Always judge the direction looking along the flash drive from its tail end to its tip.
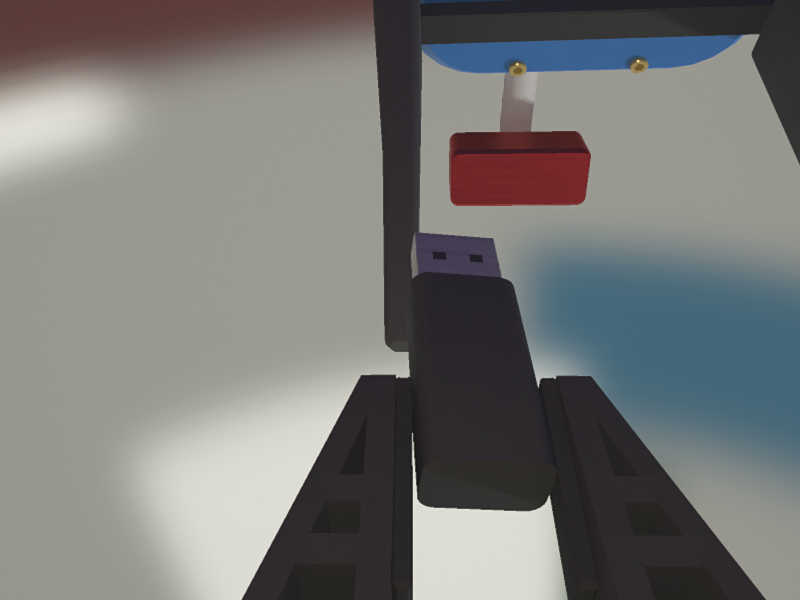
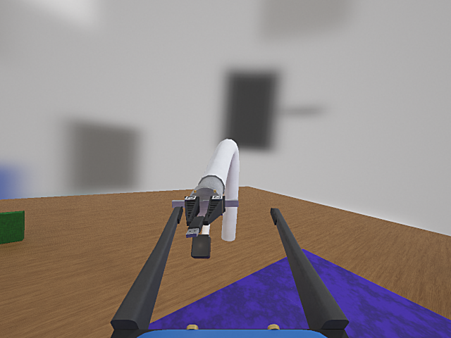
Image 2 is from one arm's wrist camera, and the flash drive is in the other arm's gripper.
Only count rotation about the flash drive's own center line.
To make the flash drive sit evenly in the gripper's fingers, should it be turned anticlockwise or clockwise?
Anticlockwise
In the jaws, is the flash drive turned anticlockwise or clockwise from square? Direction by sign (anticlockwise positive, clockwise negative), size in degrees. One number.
-7
